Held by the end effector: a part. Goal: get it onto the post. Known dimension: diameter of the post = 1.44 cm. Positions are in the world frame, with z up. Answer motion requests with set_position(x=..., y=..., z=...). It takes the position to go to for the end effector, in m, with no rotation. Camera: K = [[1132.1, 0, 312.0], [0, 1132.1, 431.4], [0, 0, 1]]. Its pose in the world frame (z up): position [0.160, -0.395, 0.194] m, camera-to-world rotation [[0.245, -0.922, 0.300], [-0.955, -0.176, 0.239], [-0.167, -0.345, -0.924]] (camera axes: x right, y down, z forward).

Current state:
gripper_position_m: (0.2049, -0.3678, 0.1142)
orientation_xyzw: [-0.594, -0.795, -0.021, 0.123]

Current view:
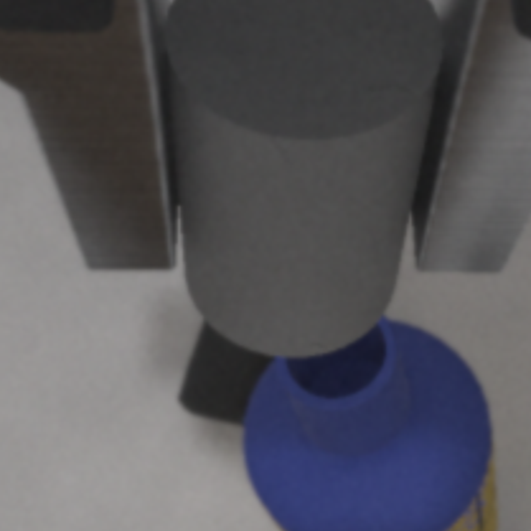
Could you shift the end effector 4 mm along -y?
set_position(x=0.2049, y=-0.3718, z=0.1142)
